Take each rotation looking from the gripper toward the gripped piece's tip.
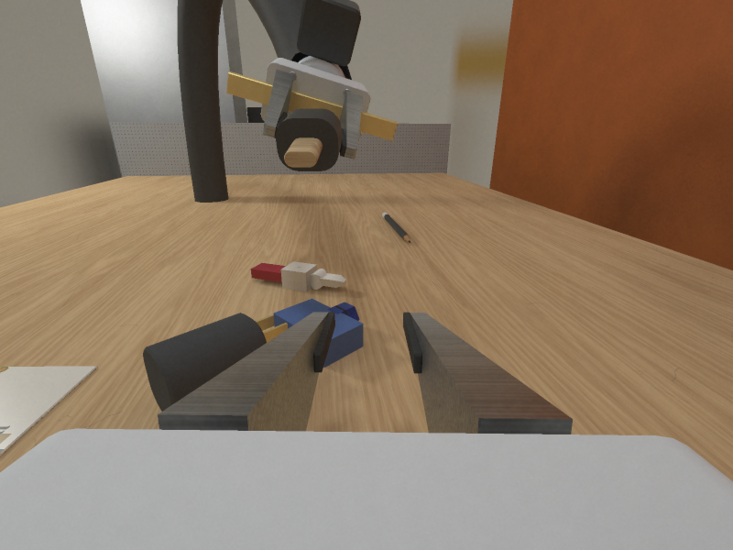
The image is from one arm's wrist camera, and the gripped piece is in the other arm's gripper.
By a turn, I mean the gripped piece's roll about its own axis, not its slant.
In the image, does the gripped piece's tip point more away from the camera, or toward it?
Toward
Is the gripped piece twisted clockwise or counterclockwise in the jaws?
Clockwise
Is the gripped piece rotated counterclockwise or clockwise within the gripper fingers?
Clockwise
